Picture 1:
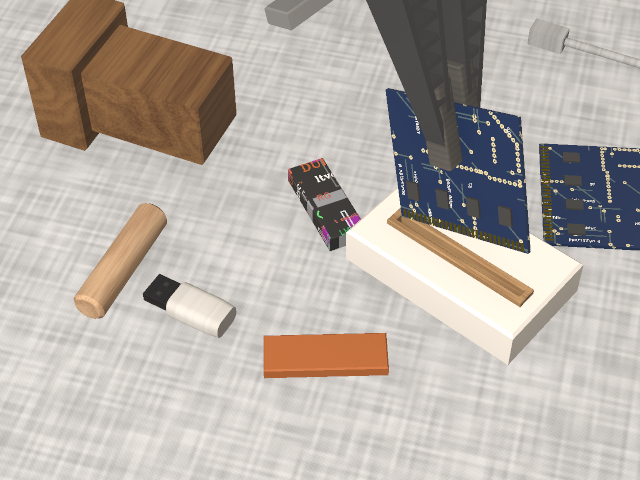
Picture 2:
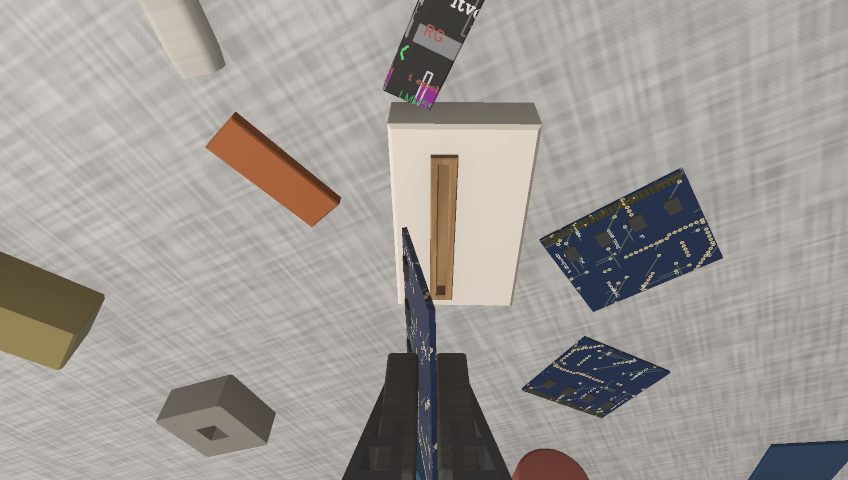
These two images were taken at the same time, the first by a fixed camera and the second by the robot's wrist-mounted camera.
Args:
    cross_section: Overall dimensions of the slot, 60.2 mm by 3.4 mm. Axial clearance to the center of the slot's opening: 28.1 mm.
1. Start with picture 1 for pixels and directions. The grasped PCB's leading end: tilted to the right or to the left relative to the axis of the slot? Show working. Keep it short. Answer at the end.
Leading end at (463, 233)
20 mm back along its center line: (458, 186)
If it were straight, that would be at (468, 197)
The difference has a component of 10.7 px to the left
At about 2.79 px/mm, that's 10.7 / 2.79 = 3.8 mm
Its back end leans asin(3.8 / 20) = 11° that way, so its leading end points to the right
=> right

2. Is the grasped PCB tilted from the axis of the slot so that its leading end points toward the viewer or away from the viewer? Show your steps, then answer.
If it were straight, the grasped PCB would be seen about 41° from end-on
It's seen about 60° from end-on
Its back end leans 60 - 41 = 19° away from the viewer, so its leading end points toward the viewer
=> toward

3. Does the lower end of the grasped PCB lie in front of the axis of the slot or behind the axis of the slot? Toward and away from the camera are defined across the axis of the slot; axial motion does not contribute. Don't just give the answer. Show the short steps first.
Picture 1: leading end at (463, 233), slot at (458, 253)
Picture 2: leading end at (408, 311), slot at (442, 238)
Let g be the gap along the axis, d the offset away from picture 1's camera, and s the offset to the right in picture 1
s ≈ 0.9 mm
In picture 1 it looks 7.4 mm out along the axis: 0.64 g + 0.76 d = 7.4
In picture 2 it looks 23.8 mm out along the axis: 0.63 g - 0.39 d + 0.67 s = 23.8
Solving: g = 28.2 mm, d = -14.0 mm
=> in front

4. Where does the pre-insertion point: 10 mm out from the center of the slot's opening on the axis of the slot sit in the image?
(460, 236)

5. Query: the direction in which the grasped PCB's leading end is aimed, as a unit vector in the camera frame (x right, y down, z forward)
[0.14, 0.86, 0.49]

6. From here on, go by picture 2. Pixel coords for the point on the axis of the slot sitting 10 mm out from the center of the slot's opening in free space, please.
(442, 256)

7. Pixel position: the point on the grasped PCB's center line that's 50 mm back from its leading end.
(431, 414)

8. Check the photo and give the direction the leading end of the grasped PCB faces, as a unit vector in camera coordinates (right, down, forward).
[-0.15, -0.35, 0.93]

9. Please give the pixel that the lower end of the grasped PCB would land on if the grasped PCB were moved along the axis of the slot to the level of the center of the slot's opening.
(411, 254)

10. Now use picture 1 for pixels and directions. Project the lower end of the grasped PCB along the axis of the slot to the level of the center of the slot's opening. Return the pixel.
(457, 281)

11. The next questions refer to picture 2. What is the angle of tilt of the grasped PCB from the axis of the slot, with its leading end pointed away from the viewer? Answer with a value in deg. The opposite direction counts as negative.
20

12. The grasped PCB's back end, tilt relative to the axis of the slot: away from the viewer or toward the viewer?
toward
